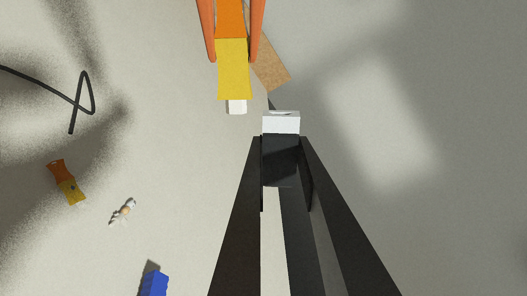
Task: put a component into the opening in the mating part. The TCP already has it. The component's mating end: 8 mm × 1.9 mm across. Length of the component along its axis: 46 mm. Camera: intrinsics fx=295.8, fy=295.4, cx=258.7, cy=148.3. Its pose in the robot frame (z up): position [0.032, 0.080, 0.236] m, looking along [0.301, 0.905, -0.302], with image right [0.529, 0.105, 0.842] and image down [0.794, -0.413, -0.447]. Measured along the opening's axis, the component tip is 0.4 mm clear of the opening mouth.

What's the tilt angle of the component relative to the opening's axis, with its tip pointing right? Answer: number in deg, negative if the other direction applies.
+1
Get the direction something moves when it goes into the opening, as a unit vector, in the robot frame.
[0.84, 0.04, -0.54]
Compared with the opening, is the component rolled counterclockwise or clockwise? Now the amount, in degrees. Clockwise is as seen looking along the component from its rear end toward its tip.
1° counterclockwise
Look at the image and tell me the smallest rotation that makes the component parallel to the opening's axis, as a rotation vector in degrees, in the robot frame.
[4, 2, 7]
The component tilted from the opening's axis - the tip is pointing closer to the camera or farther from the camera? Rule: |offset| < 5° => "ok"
closer
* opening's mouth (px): (281, 113)
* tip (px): (236, 113)
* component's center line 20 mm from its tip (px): (233, 58)
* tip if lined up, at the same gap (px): (281, 112)
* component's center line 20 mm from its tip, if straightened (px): (234, 59)
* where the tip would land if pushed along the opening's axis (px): (236, 114)
